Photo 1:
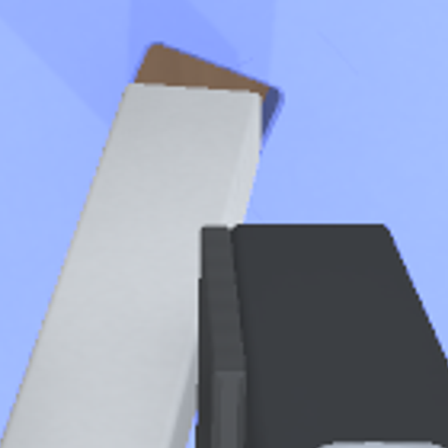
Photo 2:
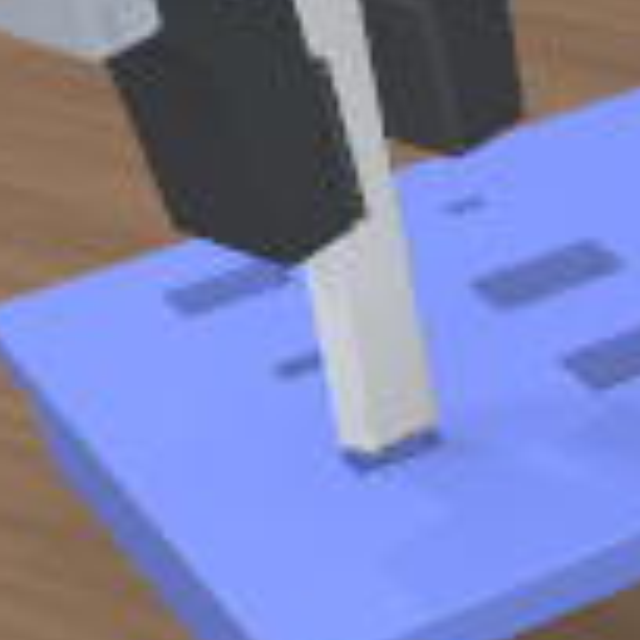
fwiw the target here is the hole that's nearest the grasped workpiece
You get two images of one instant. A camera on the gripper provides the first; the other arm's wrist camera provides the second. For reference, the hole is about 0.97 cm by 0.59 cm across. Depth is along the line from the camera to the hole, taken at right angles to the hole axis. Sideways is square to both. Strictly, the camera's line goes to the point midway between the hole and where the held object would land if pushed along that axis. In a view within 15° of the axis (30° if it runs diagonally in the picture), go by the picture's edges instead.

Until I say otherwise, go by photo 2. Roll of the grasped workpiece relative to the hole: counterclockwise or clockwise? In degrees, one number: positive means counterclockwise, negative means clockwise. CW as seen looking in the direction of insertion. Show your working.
Across its tip, its midline runs from (360, 451) to (417, 423)
Matched to the hole, that would run from (353, 448) to (425, 426)
So it's rolled about 21° counterclockwise
Answer: 21
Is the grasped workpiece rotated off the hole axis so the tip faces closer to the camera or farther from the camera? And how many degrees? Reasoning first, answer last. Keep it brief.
Tip at (389, 437)
30 mm back along its center line: (339, 176)
If it were straight, that would be at (329, 194)
The difference has a component of 18.6 px farther from the camera
At about 4.2 px/mm, that's 18.6 / 4.2 = 4.4 mm
Its rear end leans asin(4.4 / 30) = 8° that way, so its tip points closer to the camera
Answer: closer, 8 degrees
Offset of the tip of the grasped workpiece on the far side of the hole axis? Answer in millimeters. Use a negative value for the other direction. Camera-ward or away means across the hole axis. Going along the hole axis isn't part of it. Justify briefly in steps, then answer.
Photo 2: tip at (389, 437), hole at (392, 447)
Photo 1: tip at (193, 119), hole at (201, 105)
Let g be the gap along the axis, d the offset away from photo 2's camera, and s the offset to the right in photo 2
s ≈ 0.0 mm
In photo 2 it looks 1.2 mm out along the axis: 0.86 g + 0.51 d = 1.2
In photo 1 it looks -0.5 mm across the axis (right is positive): -0.61 d - 0.79 s = -0.5
Solving: g = 0.9 mm, d = 0.8 mm
Answer: 0.8
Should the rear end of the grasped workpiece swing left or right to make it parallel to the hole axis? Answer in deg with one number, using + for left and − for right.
3
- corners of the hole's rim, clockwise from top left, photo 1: (150, 42), (283, 93), (250, 165), (119, 117)
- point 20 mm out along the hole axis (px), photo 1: (197, 235)
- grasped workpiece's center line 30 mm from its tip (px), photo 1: (120, 362)
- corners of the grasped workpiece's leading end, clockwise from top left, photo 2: (346, 448), (403, 420), (431, 426), (374, 454)
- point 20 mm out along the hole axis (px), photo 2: (352, 289)
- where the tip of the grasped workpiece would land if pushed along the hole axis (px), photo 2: (391, 443)
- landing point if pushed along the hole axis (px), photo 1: (193, 113)
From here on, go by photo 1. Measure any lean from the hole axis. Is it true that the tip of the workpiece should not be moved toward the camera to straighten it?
Yes
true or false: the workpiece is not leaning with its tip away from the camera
true
